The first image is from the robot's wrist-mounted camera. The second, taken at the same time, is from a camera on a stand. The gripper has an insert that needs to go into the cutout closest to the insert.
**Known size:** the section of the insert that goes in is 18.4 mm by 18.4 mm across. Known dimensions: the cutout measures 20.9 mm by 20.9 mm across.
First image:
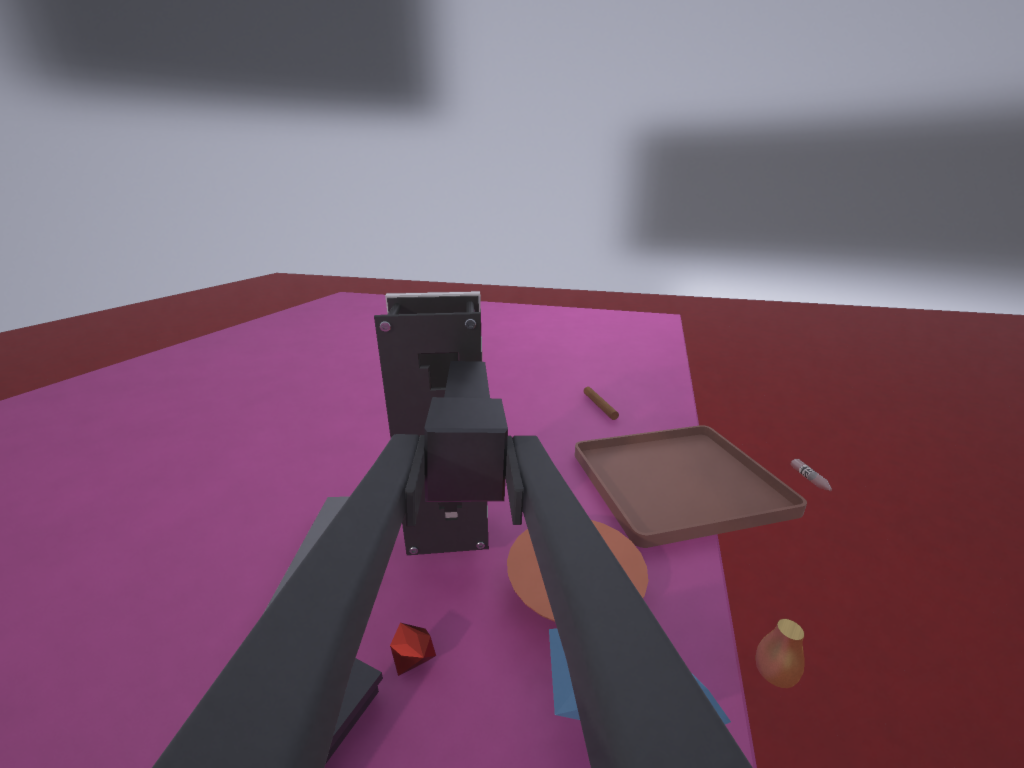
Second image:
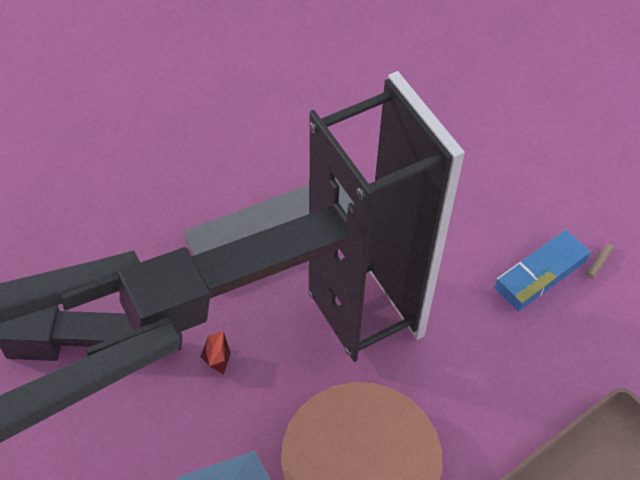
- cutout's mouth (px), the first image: (439, 371)
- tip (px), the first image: (467, 377)
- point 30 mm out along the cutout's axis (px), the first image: (436, 394)
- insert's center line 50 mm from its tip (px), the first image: (467, 408)
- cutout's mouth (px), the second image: (340, 200)
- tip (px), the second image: (338, 231)
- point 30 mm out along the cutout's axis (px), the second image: (286, 224)
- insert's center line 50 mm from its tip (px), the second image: (243, 266)
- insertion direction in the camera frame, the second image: [0.87, -0.40, 0.28]
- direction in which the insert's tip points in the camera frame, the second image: [0.87, -0.33, 0.37]
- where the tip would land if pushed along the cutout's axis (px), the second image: (356, 223)
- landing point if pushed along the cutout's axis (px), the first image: (467, 370)
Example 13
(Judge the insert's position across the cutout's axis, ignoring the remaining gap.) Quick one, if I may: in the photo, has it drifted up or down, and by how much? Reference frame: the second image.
Down, 13.3 mm
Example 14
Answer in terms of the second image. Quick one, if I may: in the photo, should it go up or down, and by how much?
Up, 13.3 mm
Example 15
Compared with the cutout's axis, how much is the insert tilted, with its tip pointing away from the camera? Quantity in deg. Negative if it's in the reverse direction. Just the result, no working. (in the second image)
+6
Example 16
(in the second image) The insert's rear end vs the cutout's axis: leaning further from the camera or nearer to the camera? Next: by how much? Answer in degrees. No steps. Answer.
nearer, 6°
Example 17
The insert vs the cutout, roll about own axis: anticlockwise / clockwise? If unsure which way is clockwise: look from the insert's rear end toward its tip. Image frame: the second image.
clockwise
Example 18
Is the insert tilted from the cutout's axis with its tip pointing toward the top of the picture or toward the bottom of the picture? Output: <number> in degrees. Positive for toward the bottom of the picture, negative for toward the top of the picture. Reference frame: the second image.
+4
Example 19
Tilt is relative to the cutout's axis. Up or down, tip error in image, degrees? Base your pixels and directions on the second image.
Down 4°
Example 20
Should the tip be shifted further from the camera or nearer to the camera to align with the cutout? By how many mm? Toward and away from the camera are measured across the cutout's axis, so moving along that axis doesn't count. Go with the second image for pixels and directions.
further, 7.8 mm
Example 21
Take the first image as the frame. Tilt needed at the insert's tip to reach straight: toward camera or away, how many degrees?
Toward, 7°
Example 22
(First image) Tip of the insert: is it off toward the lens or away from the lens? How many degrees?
Away from the lens, 7°
